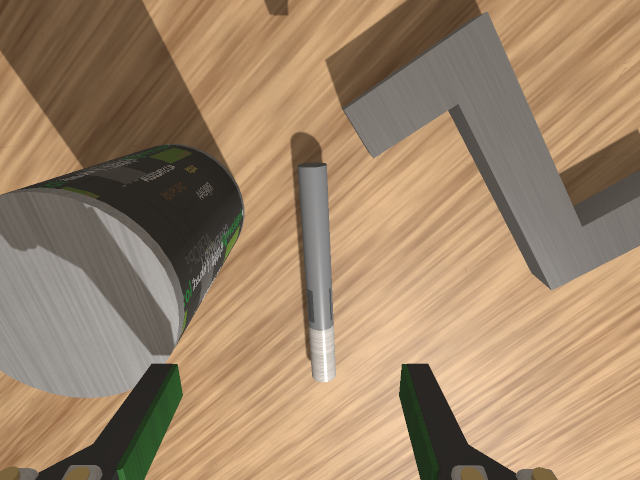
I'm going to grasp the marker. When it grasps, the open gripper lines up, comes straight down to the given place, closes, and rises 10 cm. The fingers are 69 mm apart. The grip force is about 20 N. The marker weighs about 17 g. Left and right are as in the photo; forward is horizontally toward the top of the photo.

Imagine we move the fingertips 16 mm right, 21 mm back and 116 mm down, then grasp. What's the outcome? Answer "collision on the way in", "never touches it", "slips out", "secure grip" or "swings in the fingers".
secure grip

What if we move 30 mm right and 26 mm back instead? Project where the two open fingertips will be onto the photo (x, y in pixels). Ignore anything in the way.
(279, 441) and (483, 441)

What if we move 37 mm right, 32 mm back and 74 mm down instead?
(306, 329) and (438, 329)
